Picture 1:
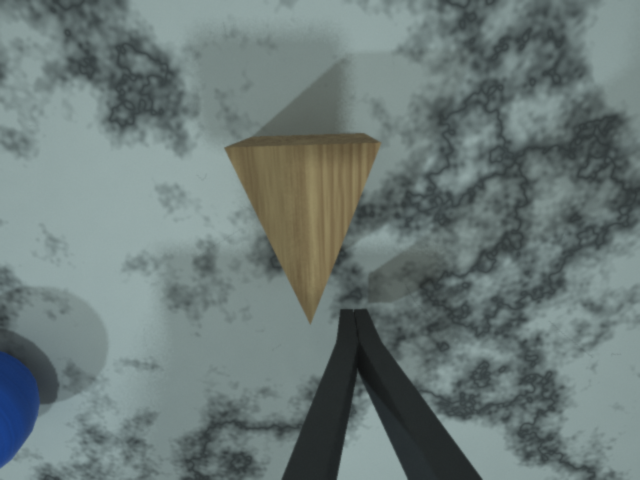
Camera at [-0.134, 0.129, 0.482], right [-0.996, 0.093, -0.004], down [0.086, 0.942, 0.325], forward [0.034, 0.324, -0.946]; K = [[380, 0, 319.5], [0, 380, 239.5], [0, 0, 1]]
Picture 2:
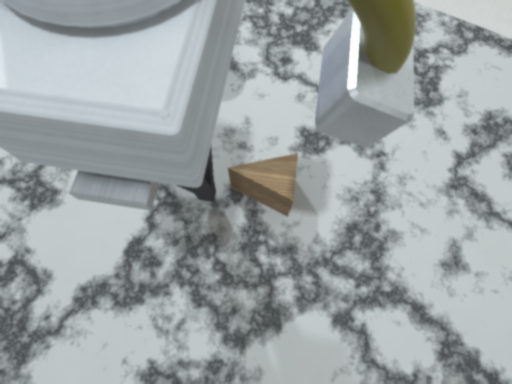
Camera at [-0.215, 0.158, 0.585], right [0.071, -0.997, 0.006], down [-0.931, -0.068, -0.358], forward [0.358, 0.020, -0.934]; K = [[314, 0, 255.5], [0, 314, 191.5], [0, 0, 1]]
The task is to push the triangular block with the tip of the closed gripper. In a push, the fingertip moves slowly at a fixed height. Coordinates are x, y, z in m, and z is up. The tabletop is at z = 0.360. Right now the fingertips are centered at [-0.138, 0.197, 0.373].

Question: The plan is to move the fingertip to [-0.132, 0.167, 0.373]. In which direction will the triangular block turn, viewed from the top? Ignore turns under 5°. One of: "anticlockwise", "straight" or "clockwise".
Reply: clockwise
